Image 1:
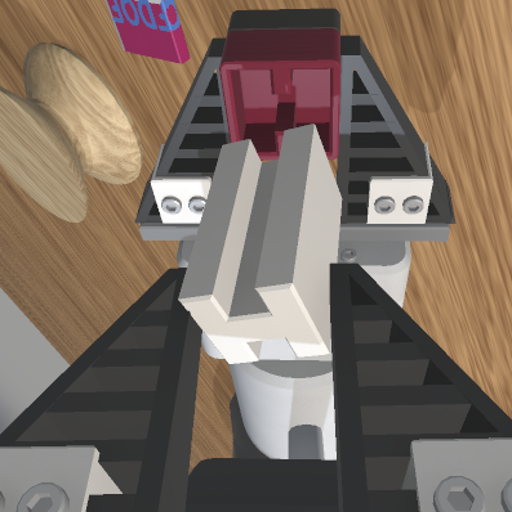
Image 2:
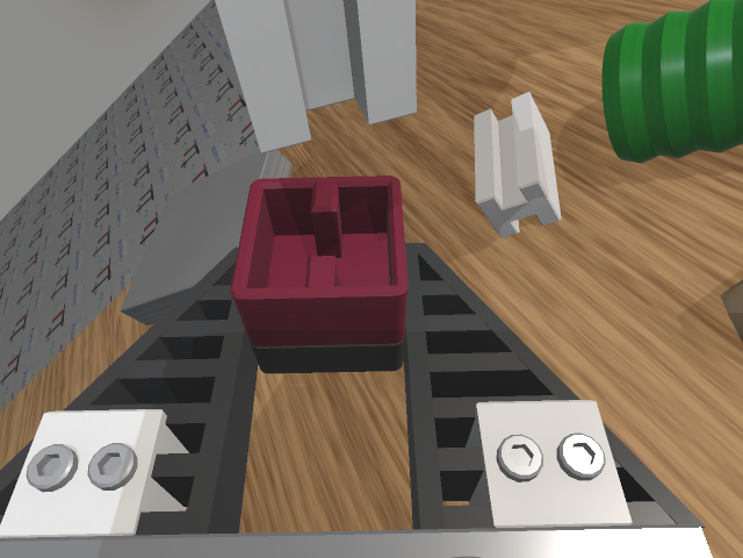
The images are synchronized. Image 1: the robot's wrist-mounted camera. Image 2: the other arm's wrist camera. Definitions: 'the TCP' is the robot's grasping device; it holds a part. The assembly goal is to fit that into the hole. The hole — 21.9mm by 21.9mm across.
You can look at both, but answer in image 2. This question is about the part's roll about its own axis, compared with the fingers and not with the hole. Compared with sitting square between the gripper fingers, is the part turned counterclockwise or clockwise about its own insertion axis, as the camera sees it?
Counterclockwise

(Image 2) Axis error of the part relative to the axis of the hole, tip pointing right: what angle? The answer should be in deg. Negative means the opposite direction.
3

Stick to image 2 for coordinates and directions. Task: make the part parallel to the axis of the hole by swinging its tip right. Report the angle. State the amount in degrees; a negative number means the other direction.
-3

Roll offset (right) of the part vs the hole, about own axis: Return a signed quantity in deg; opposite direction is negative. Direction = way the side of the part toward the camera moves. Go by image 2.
17

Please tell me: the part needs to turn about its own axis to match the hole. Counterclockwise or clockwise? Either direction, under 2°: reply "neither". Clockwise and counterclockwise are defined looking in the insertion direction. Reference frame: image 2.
Clockwise

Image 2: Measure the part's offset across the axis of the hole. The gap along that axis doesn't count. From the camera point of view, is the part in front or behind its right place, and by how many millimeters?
Behind, 2.2 mm
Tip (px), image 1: [284, 171]
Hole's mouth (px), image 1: [282, 115]
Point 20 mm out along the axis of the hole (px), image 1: [277, 171]
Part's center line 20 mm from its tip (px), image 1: [272, 241]
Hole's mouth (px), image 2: [322, 230]
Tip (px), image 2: [321, 93]
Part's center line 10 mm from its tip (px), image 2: [307, 16]
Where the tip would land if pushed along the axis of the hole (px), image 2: [334, 218]
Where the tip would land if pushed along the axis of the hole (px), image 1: [289, 105]
